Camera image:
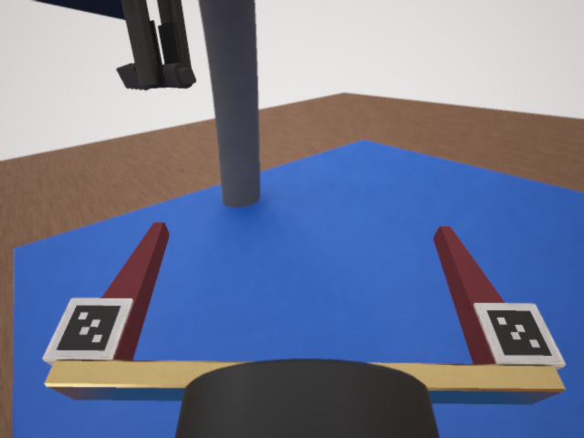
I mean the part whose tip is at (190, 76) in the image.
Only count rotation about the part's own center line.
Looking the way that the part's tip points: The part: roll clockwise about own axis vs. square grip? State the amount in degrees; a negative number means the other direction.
+17

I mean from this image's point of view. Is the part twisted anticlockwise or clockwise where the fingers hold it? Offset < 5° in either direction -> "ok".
Anticlockwise

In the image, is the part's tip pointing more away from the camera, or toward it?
Toward
